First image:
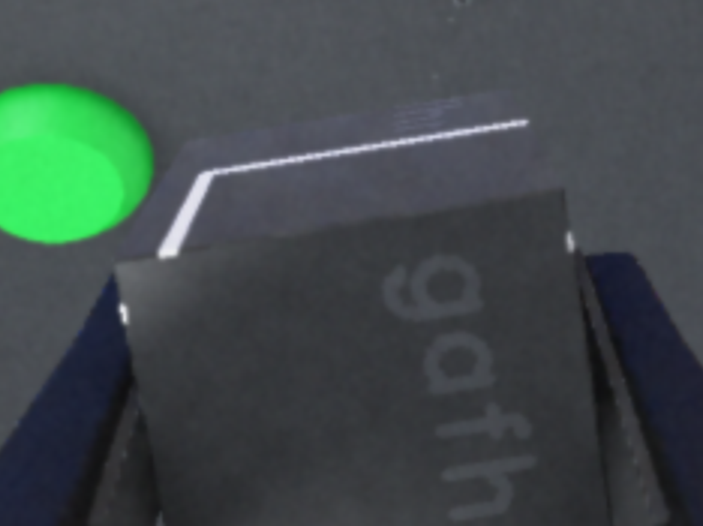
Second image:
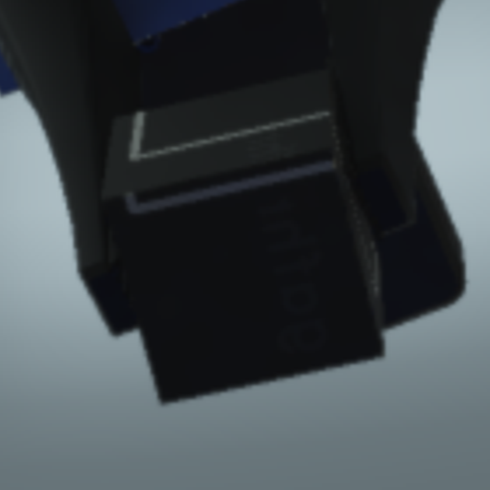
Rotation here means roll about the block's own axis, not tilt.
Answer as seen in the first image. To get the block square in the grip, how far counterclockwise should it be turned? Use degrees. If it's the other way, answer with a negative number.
-9.0

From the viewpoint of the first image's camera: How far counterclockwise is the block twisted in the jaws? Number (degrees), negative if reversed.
9.0

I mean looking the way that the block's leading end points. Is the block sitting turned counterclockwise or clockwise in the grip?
Counterclockwise

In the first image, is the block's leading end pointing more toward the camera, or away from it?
Away

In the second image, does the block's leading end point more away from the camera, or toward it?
Toward

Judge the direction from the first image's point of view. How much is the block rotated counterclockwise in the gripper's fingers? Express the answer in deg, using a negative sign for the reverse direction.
9.0
